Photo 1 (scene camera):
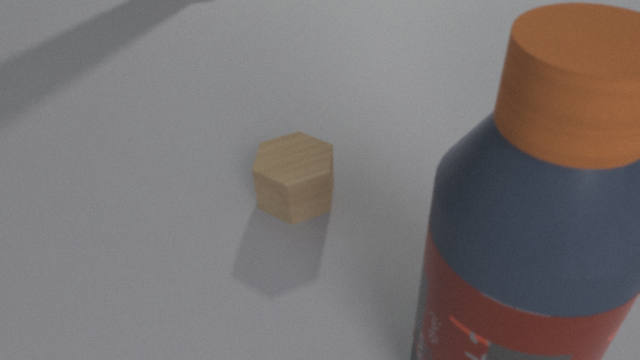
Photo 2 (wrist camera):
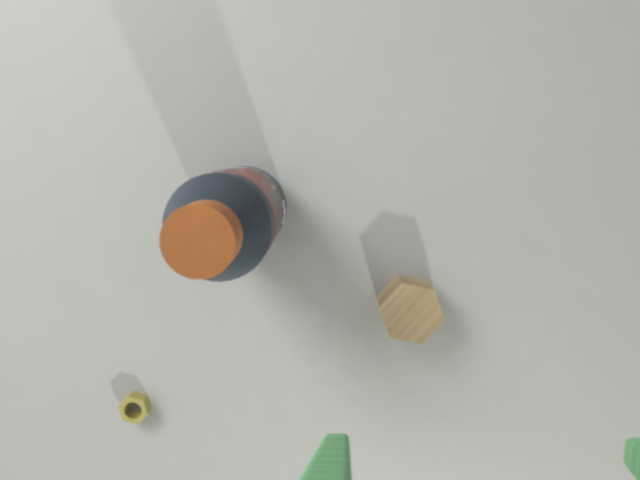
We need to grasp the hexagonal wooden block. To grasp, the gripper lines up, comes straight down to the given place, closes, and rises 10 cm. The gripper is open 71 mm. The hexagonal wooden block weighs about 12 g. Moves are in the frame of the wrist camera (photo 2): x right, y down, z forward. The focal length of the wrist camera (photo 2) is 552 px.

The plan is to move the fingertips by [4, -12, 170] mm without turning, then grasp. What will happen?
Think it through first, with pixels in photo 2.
Open fingertips: [339, 314] and [465, 315]
Their height above the table: 13 mm
Way in: clear.
The fingers overlap it by 9 mm from their tips.
Width at the pads: 33 mm
Once gripped, the pads press on it about 10° from head-on.
Weight: about 12 g
Center of mass: [409, 308], 4 mm horizontally from the middle of where it's gripped
The pads can hold that.
Answer: It's held firmly, and lifts cleanly.

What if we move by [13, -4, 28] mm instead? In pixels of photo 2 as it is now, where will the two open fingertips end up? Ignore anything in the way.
[386, 399] and [616, 402]

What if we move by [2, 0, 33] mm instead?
[350, 408] and [574, 411]

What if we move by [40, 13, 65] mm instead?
[444, 415] and [633, 418]

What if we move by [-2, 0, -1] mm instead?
[342, 447] and [618, 451]
